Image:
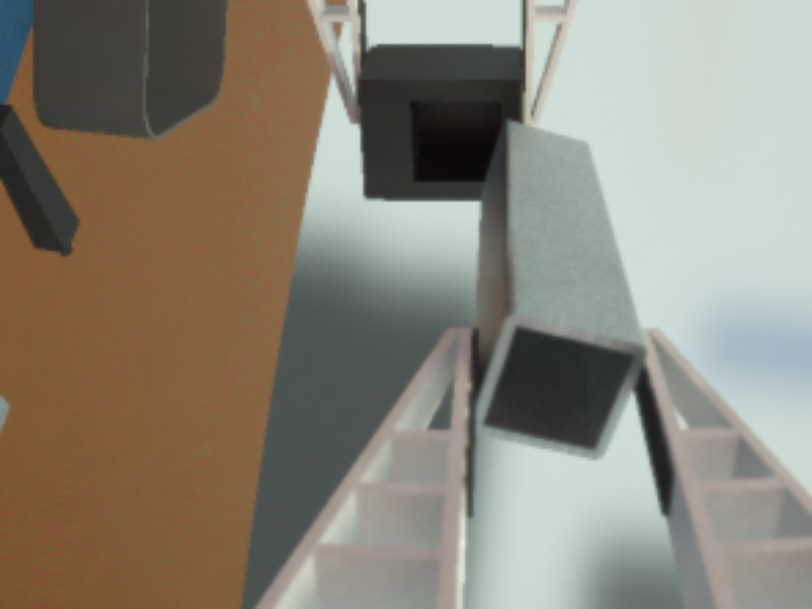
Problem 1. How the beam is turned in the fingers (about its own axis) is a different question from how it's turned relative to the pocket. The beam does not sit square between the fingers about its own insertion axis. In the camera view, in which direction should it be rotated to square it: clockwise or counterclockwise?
Counterclockwise
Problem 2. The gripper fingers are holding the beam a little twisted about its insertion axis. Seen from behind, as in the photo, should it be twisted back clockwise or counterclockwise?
Counterclockwise
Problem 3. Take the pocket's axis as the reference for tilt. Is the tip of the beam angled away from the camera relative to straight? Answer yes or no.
yes
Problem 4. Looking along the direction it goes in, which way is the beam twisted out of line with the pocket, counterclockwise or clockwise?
It's twisted 16° clockwise out of line.
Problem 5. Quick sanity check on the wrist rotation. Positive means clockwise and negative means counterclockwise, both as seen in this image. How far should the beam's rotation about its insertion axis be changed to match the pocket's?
-16°
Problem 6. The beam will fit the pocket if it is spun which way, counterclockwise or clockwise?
counterclockwise
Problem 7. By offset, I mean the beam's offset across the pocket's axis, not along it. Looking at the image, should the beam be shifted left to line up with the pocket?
Yes
